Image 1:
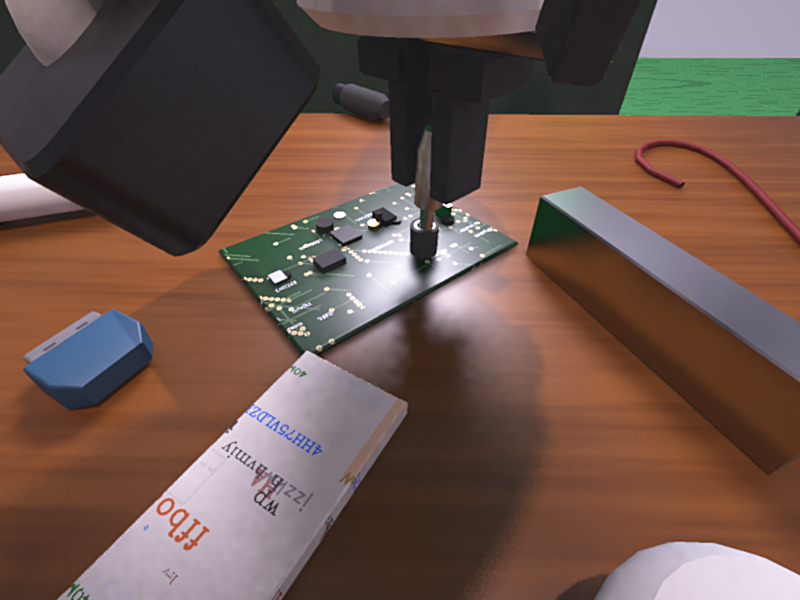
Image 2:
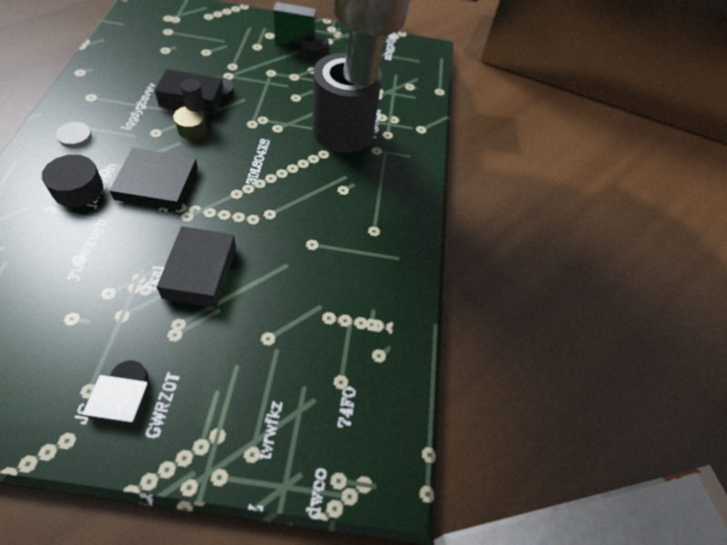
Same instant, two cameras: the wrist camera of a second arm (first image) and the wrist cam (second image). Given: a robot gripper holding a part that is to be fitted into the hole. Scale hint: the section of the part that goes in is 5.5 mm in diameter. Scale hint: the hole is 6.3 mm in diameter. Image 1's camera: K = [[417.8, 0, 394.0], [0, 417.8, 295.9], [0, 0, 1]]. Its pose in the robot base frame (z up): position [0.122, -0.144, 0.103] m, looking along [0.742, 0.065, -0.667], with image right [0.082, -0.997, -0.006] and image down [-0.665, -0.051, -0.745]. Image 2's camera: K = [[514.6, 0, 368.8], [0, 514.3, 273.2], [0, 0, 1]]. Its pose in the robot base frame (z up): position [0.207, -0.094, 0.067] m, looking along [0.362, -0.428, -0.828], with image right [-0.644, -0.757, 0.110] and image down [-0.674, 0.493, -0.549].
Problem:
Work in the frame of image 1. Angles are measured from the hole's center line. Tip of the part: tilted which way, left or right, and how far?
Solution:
2° to the left

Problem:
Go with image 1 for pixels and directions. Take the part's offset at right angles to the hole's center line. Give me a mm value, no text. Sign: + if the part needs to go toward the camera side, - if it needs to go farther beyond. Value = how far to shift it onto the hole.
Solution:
-2.3

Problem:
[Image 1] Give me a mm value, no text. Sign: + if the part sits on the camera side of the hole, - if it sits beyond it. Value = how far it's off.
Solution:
2.3

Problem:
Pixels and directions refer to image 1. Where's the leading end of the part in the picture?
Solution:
[426, 228]

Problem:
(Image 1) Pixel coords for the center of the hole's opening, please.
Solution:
[424, 225]

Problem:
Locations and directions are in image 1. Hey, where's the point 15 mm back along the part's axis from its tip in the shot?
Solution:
[429, 193]

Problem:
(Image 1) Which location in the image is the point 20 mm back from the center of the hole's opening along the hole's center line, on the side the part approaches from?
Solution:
[427, 177]

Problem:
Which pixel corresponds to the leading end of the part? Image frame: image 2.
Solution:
[359, 79]

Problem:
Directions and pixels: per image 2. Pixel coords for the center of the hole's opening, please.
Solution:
[348, 73]

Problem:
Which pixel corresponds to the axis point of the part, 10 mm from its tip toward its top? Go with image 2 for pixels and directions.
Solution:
[368, 20]

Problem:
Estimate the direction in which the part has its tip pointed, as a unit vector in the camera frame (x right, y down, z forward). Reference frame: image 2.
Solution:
[-0.15, 0.55, 0.82]

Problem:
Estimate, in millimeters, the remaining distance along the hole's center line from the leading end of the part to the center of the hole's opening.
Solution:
0.2 mm

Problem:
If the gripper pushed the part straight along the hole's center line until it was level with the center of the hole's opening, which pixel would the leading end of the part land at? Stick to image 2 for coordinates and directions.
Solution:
[359, 80]

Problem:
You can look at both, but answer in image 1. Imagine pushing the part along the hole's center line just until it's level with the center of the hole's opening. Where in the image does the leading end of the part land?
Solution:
[425, 228]

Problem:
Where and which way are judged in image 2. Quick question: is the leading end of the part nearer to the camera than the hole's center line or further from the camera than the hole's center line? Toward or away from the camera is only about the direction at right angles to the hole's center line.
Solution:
nearer
